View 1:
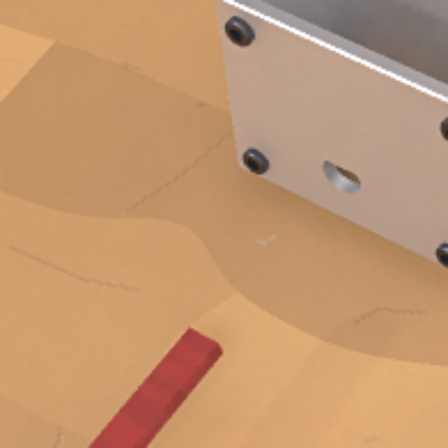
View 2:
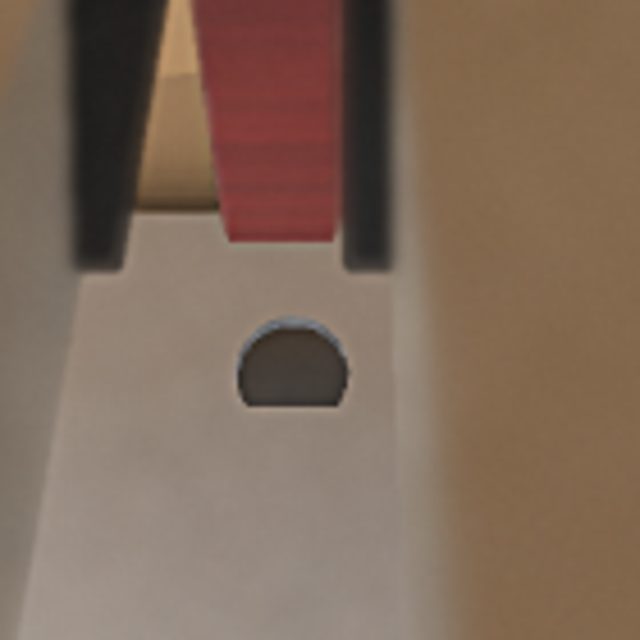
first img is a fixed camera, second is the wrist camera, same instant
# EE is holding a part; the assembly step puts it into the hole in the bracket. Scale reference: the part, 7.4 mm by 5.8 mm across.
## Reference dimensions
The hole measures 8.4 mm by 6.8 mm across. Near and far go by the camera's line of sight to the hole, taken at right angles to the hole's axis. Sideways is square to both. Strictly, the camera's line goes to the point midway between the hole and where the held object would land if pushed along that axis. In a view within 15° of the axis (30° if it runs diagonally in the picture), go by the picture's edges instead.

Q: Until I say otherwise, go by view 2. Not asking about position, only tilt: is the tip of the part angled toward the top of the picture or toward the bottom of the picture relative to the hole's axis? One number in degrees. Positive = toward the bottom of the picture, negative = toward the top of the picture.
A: 0
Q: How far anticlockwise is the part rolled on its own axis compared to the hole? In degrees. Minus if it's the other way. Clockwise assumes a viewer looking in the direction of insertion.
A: 0
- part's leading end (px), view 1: (205, 341)
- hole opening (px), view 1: (341, 176)
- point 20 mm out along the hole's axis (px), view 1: (281, 249)
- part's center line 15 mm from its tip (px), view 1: (152, 404)
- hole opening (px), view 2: (292, 372)
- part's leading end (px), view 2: (281, 208)
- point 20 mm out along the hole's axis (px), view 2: (287, 306)
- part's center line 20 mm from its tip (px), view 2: (274, 105)
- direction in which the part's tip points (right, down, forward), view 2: [0.00, 0.42, 0.91]
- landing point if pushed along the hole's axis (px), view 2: (292, 369)
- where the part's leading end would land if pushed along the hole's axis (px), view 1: (341, 177)
